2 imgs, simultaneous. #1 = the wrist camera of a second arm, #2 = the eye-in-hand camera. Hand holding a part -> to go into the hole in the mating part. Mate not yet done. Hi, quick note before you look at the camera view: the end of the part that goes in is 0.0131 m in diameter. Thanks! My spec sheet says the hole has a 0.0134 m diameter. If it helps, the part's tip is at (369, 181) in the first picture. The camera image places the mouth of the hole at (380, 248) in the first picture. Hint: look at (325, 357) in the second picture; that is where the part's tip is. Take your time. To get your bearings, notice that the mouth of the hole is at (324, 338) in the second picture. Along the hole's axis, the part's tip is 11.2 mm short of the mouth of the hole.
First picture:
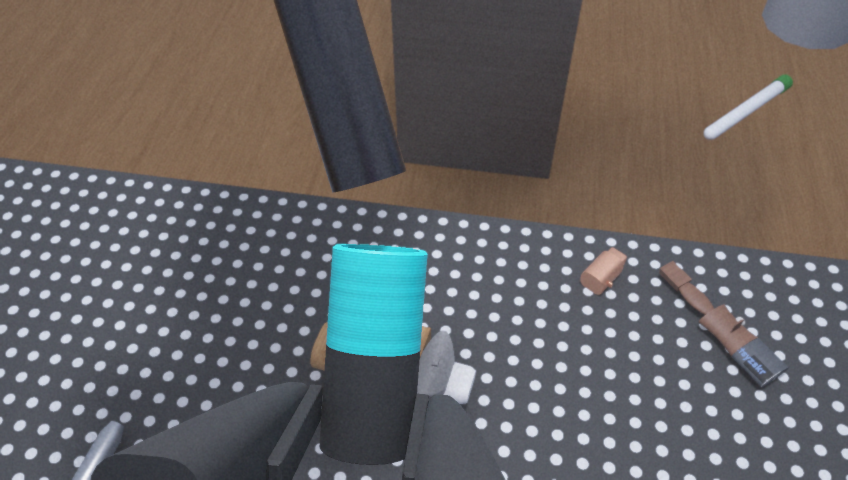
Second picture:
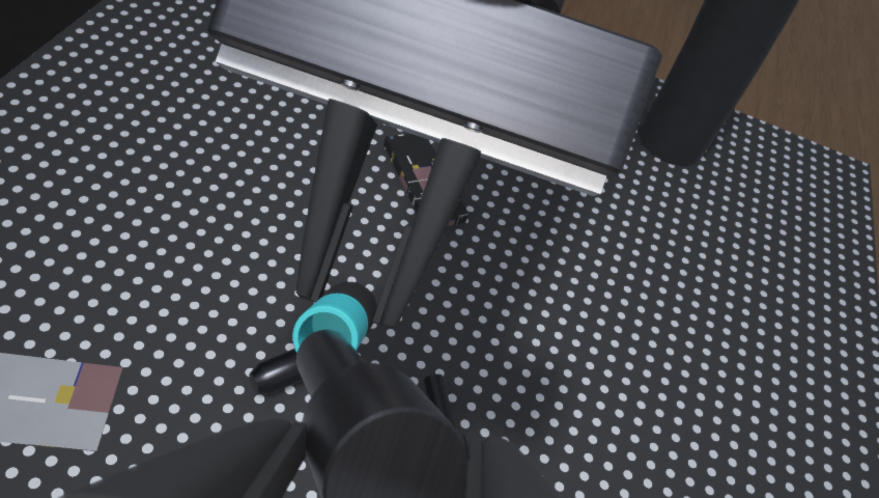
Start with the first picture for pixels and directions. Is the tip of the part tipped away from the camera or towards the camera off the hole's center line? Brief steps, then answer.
If it were straight, the part would be seen about 91° from end-on
It's seen about 87° from end-on
Its back end leans 91 - 87 = 4° towards the camera, so its tip points away from the camera
Answer: away

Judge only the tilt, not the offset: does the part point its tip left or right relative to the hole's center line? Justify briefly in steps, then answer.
Tip at (369, 181)
20 mm back along its center line: (334, 65)
If it were straight, that would be at (377, 62)
The difference has a component of 42.4 px left
At about 6.01 px/mm, that's 42.4 / 6.01 = 7.1 mm
Its back end leans asin(7.1 / 20) = 21° that way, so its tip points right
Answer: right

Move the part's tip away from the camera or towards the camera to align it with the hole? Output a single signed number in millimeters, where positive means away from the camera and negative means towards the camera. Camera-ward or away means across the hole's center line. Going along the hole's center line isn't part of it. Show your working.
The first picture: tip at (369, 181), hole at (380, 248)
The second picture: tip at (325, 357), hole at (324, 338)
Let g be the gap along the axis, d the offset away from the first picture's camera, and s the offset to the right in the first picture
s ≈ -2.7 mm
In the first picture it looks 11.2 mm out along the axis: 1.0 g + 0.07 d = 11.2
In the second picture it looks 3.2 mm out along the axis: 0.32 g + 0.84 d + 0.44 s = 3.2
Solving: g = 11.1 mm, d = 1.0 mm
Answer: -1.0
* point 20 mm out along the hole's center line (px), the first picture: (388, 130)
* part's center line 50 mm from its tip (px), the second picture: (372, 437)
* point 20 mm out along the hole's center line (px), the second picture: (305, 361)
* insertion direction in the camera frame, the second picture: [0.06, -0.13, 0.99]
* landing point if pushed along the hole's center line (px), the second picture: (334, 344)
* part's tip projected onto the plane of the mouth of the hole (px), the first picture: (364, 246)
